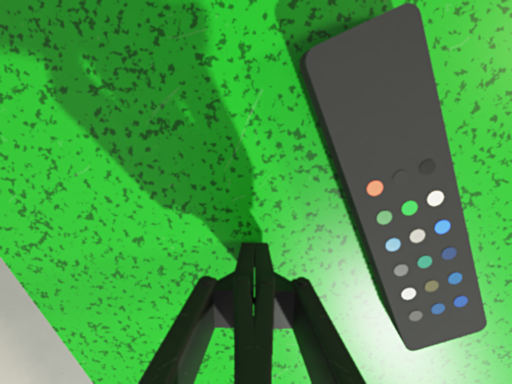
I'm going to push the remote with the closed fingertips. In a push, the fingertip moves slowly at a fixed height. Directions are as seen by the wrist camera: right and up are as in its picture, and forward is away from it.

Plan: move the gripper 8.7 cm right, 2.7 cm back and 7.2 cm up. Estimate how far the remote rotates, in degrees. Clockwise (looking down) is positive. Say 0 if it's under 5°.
38

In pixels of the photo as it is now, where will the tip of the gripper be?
[443, 116]

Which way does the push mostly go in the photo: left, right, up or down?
right

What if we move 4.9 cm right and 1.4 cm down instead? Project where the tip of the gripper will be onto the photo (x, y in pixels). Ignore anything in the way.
[343, 284]

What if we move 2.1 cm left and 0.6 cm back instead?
[215, 260]

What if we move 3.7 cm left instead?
[187, 258]
